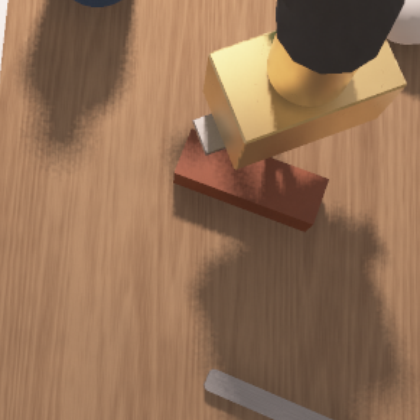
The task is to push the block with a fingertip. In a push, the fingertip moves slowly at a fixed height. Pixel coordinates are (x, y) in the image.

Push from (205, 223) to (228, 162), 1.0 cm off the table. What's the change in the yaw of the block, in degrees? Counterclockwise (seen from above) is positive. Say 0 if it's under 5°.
-31
